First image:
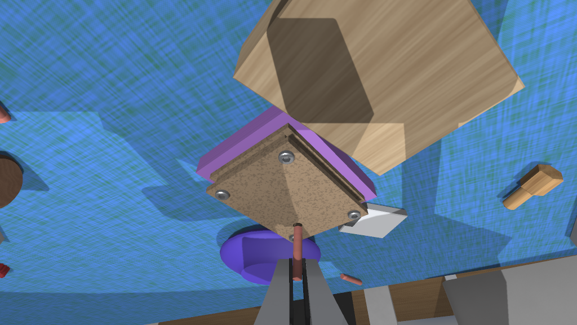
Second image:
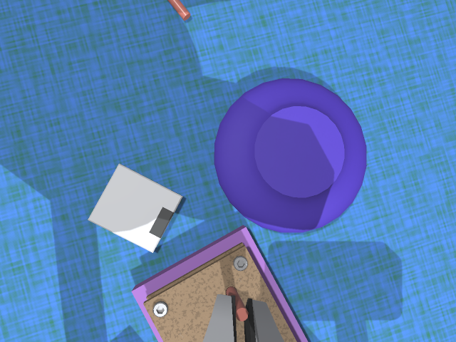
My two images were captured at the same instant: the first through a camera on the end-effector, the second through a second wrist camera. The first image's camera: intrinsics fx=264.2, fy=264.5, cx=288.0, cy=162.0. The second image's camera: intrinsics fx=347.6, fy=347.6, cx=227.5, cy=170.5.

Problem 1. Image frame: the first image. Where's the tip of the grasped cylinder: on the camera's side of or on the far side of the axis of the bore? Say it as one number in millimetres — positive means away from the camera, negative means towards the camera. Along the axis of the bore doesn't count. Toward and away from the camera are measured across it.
0.5
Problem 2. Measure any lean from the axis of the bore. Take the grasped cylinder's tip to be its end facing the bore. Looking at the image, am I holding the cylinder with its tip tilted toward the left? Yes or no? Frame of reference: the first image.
No
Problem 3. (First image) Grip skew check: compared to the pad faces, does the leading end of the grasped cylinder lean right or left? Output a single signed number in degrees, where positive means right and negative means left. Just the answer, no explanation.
2
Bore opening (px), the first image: (297, 225)
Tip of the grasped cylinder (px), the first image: (298, 228)
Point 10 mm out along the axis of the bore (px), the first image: (298, 242)
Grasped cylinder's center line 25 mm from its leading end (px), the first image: (297, 274)
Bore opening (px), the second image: (231, 292)
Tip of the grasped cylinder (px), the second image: (231, 292)
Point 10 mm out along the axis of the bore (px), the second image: (233, 299)
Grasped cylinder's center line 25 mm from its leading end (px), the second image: (241, 312)
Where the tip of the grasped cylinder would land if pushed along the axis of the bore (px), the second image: (231, 291)
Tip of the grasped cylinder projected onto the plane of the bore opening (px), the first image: (298, 225)
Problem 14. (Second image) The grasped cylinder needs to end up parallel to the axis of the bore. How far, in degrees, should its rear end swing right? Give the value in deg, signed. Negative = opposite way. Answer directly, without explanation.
-2
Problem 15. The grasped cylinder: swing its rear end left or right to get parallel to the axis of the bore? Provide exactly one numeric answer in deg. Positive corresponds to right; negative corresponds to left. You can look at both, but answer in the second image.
-2
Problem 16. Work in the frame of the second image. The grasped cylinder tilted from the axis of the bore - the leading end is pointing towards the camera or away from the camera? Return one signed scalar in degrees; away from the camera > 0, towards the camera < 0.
-1
